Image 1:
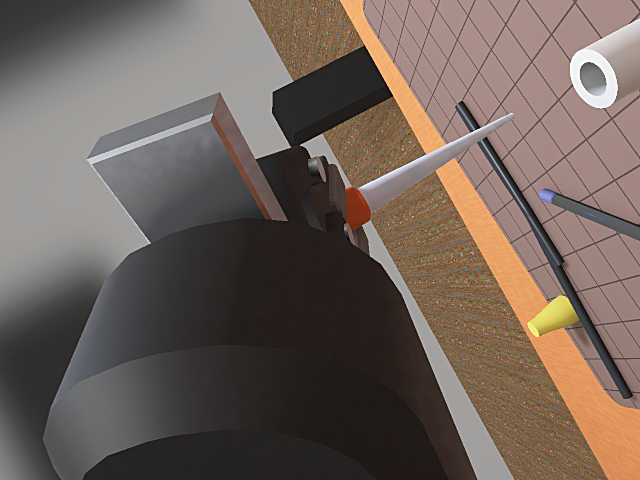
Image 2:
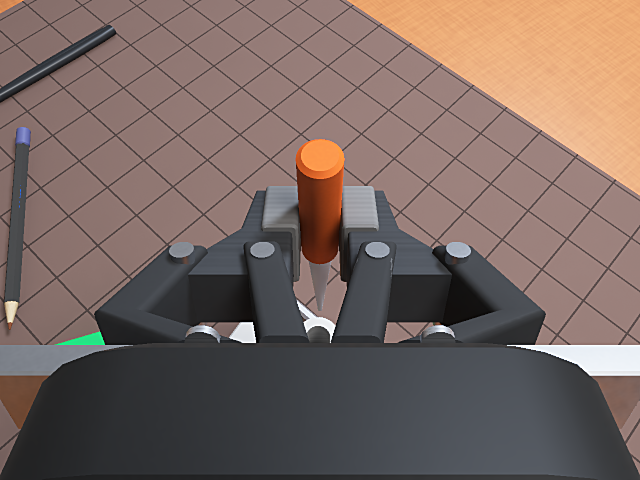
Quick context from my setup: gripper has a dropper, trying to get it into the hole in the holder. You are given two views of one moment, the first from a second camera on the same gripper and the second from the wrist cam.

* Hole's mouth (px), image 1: (592, 79)
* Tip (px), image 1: (512, 115)
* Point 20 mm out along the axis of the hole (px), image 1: (520, 118)
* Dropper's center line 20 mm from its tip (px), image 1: (439, 157)
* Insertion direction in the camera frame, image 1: [0.87, -0.48, 0.11]
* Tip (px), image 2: (319, 309)
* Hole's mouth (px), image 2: (318, 337)
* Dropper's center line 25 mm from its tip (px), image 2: (319, 275)
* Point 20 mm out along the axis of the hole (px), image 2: (320, 317)
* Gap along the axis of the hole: 20.1 mm
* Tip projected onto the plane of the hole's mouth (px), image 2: (317, 329)
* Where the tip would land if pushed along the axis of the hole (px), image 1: (583, 76)

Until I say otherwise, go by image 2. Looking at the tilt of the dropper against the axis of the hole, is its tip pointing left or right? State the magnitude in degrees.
Right, 2 degrees

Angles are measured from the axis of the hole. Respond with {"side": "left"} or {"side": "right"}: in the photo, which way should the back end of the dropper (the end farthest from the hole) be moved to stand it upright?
{"side": "right"}

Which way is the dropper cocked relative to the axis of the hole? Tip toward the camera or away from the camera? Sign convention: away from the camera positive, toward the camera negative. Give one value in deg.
0

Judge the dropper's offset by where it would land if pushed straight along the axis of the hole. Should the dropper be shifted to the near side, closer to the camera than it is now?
Yes

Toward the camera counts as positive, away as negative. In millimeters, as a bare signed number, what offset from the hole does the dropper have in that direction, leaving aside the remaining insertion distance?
-2.7

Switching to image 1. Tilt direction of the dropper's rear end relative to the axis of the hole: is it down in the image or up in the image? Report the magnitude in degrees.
Down, 1 degree

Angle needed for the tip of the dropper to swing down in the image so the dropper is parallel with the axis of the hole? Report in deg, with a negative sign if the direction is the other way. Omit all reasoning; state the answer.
1
